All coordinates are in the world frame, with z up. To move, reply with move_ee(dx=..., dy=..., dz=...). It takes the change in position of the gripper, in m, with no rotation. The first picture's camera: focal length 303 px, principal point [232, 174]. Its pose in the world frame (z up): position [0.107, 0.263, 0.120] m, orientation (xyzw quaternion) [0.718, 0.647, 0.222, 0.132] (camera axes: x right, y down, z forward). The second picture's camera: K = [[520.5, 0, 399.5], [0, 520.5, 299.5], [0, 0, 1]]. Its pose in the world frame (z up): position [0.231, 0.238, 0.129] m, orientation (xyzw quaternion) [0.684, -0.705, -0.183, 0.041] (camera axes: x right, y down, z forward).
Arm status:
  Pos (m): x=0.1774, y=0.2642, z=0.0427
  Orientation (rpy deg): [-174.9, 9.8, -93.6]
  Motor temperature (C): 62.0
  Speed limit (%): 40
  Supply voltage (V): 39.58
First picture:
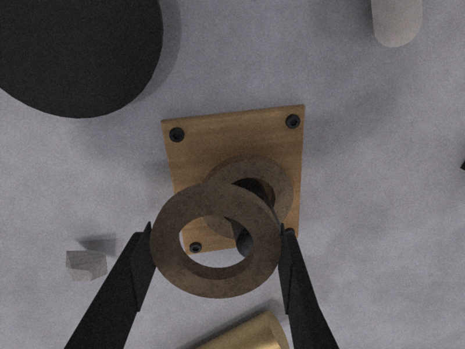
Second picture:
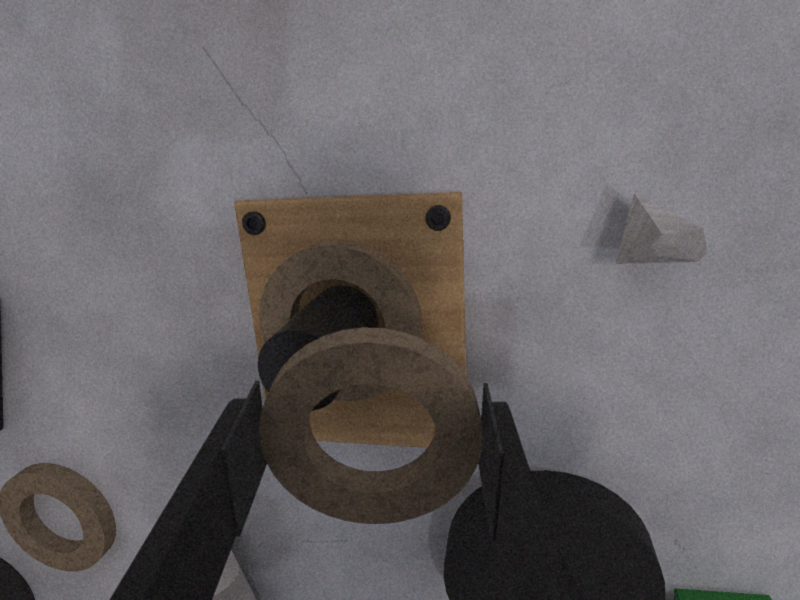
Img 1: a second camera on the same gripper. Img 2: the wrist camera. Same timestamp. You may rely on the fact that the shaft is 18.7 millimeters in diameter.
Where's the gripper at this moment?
x=0.1774, y=0.2642, z=0.0427

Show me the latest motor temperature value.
62.0 C

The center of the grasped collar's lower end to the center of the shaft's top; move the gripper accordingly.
move_ee(dx=0.0084, dy=0.0163, dz=-0.0042)
